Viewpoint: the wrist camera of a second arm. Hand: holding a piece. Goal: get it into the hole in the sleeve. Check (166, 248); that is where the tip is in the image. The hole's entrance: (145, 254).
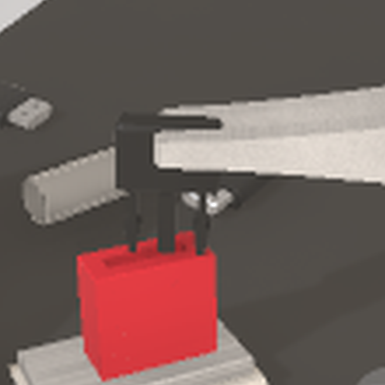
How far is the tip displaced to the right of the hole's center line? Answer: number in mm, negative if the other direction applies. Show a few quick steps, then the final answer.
Tip at (166, 248), hole at (145, 254)
Gap along the axis ≈ 1.6 mm
Pushed straight in, it lands at (166, 254)
Its miss has a component of 21.5 px to the right
Scale that way ≈ 3.96 px/mm
Offset = 21.5 / 3.96 = 5.4 mm
So: 5.4
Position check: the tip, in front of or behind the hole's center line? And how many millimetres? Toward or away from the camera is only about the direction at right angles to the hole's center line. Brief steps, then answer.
Tip at (166, 248), hole at (145, 254)
Gap along the axis ≈ 1.6 mm
Pushed straight in, it lands at (166, 254)
Its miss has a component of 1.0 px toward the viewer
Scale that way ≈ 1.82 px/mm
Offset = 1.0 / 1.82 = 0.5 mm
So: in front, 0.5 mm
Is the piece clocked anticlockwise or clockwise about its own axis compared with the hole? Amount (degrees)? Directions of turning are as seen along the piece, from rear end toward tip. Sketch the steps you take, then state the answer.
Across its tip, its midline runs from (128, 247) to (204, 250)
Matched to the hole, that would run from (130, 256) to (201, 240)
So it's rolled about 25° clockwise
So: clockwise, 25°
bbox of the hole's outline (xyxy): [101, 241, 189, 268]
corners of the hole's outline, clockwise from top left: (101, 259), (181, 241), (189, 249), (107, 268)
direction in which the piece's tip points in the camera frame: [-0.04, 0.85, 0.52]
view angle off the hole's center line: 63°
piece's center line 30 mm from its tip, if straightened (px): (161, 137)
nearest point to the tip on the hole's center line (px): (145, 248)
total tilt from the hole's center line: 9°
